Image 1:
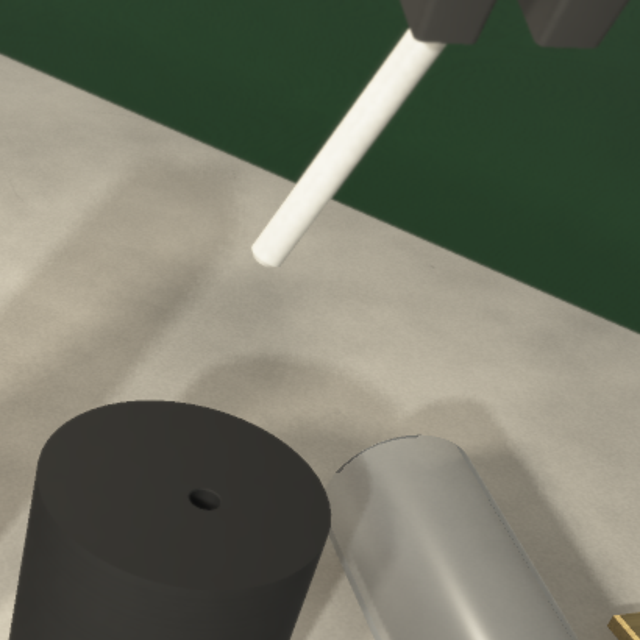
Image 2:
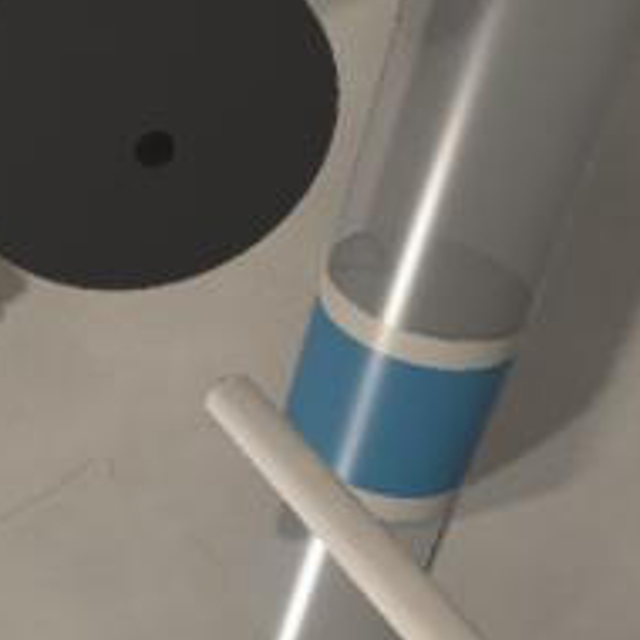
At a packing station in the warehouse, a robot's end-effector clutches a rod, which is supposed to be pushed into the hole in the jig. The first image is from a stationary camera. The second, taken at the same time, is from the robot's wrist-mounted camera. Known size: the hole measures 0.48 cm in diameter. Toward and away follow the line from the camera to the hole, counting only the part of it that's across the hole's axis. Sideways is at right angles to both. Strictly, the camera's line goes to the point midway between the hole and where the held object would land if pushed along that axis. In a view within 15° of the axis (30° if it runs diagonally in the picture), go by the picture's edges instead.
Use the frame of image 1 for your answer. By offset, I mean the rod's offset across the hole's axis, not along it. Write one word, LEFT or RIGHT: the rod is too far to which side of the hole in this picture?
LEFT
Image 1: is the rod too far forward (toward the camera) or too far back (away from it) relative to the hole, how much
too far forward, 1 mm
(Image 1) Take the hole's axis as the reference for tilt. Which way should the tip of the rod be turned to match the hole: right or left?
Right
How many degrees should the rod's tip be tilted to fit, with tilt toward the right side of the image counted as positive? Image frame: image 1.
20°
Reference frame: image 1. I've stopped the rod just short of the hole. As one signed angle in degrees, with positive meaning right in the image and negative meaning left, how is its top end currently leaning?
20°
